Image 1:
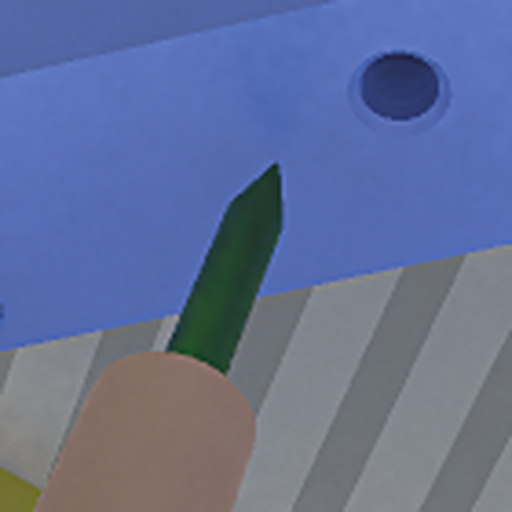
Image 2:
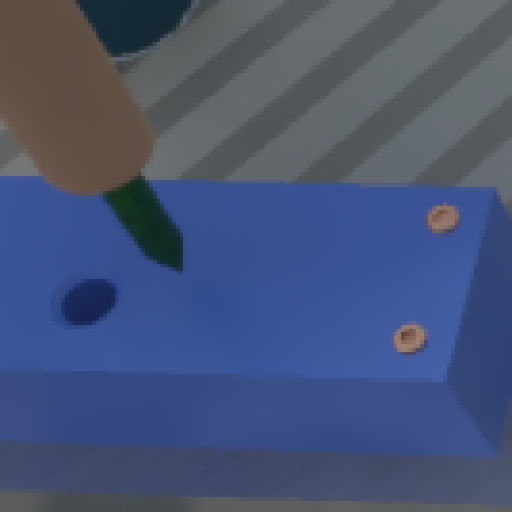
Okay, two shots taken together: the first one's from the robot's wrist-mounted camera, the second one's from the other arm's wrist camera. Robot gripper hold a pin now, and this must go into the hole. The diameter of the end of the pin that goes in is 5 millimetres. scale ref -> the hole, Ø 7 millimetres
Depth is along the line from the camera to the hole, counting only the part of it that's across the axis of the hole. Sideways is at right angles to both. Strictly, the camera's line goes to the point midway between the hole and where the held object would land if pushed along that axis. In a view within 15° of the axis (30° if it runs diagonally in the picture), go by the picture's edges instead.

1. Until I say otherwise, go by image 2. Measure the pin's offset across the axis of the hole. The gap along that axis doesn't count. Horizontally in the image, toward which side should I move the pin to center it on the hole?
The left.
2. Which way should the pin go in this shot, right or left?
It should go left.
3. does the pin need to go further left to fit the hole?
yes
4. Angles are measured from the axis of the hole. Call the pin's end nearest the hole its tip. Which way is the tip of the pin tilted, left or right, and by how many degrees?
Left, 3 degrees
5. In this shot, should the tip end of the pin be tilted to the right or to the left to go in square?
It should be tilted to the right.
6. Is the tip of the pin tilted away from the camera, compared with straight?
Yes
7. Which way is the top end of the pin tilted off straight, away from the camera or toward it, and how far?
Toward the camera, 8 degrees
